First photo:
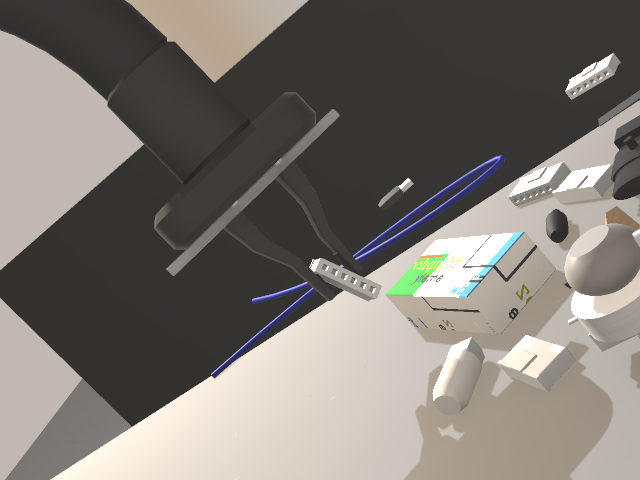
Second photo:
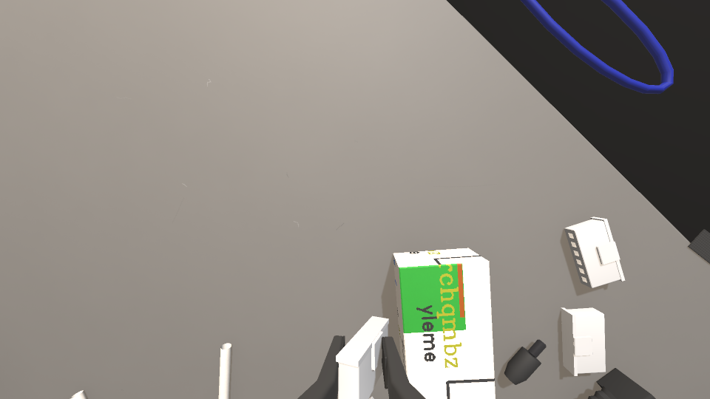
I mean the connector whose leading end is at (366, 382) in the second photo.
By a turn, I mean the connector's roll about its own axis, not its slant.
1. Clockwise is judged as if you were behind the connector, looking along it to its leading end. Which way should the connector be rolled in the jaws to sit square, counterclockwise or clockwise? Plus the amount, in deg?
counterclockwise, 21°

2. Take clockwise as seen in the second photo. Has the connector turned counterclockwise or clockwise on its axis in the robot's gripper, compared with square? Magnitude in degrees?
clockwise, 21°

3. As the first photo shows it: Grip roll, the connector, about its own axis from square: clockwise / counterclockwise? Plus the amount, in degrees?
counterclockwise, 21°

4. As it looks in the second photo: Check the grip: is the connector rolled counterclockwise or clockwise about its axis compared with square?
clockwise
